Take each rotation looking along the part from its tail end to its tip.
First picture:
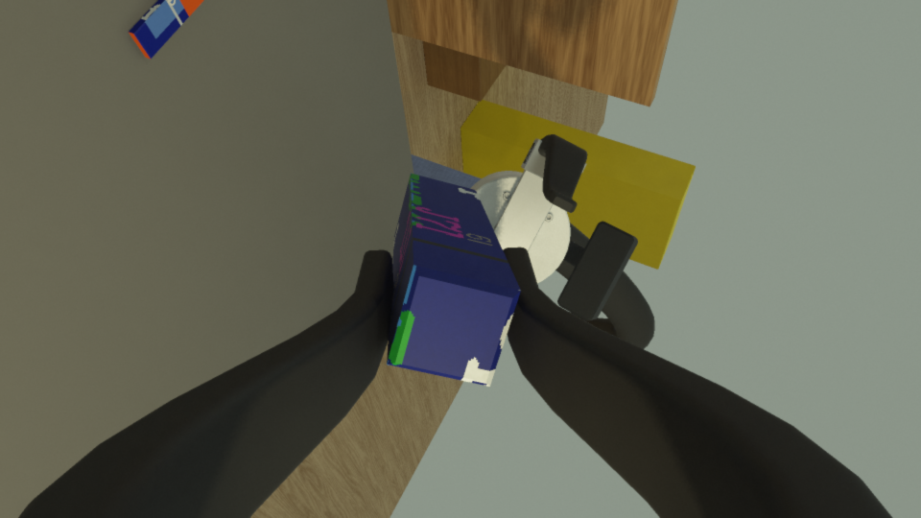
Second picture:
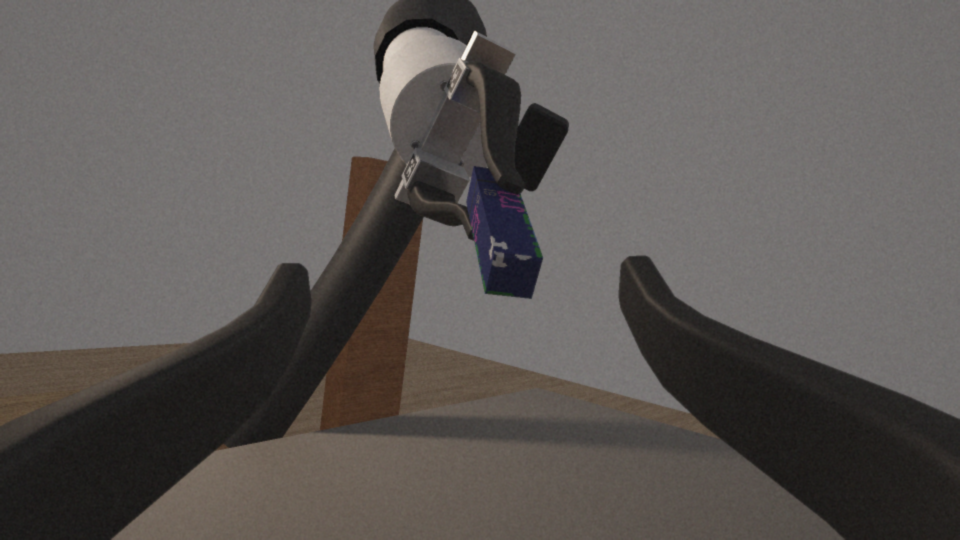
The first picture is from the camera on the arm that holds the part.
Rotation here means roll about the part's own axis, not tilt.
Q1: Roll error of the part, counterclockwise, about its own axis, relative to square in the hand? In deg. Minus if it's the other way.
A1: -16.4
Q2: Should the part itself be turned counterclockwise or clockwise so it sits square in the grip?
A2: Counterclockwise
